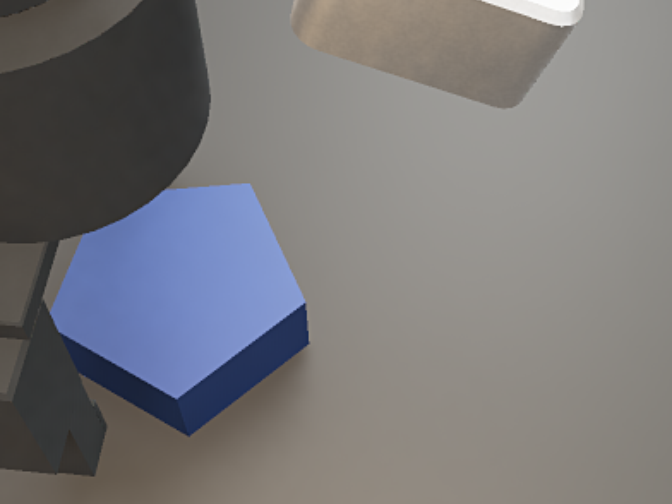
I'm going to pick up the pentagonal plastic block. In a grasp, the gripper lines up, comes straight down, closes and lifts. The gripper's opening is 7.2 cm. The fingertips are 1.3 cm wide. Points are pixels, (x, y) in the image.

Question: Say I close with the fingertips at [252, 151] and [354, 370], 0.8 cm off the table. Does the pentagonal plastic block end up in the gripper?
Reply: No
